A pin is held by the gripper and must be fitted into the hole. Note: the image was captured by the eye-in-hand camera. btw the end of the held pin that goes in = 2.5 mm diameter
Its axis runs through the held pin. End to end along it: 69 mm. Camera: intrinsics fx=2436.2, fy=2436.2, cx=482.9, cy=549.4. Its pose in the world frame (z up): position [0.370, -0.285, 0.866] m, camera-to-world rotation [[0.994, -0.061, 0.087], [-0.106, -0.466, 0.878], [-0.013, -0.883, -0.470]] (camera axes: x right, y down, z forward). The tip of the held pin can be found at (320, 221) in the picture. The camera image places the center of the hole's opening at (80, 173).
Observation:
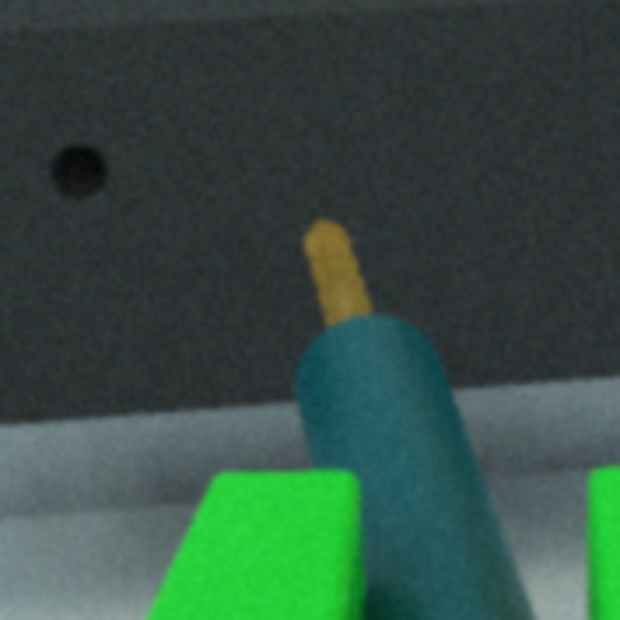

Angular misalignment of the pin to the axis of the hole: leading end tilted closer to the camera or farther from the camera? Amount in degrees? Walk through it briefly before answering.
If it were straight, the pin would be seen about 21° from end-on
It's seen about 21° from end-on
Its rear end leans 21 - 21 = 0°
So: 0 deg
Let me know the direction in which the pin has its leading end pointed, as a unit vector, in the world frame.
[-0.06, 1.00, 0.00]
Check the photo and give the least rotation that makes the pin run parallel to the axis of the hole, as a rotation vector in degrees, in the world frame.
[0, 0, 0]
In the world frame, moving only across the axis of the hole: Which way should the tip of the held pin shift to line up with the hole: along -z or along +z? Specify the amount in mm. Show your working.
Move right ≈ -13.6 mm, along [0.99, 0.06, 0.10]
Move farther from the camera ≈ -3.7 mm, along [0.10, 0.01, -0.99]
z: -13.6 × 0.1 + -3.7 × -0.99 = 2.3 mm
So: +z, 2.3 mm
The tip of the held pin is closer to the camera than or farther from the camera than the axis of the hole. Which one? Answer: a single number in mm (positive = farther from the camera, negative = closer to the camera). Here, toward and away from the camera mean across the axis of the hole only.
3.7
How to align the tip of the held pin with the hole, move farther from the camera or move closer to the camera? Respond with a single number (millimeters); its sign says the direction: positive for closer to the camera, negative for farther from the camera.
3.7
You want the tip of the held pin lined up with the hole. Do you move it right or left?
Left
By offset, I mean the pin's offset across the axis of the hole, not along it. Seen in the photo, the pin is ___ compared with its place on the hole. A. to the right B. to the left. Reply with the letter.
A
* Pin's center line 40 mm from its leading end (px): (412, 526)
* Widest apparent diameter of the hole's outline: 57 px
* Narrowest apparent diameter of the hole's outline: 54 px
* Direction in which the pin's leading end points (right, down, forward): [-0.16, -0.46, 0.87]
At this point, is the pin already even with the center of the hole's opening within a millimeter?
No
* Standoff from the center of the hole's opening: 5.0 mm
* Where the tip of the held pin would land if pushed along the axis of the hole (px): (312, 193)
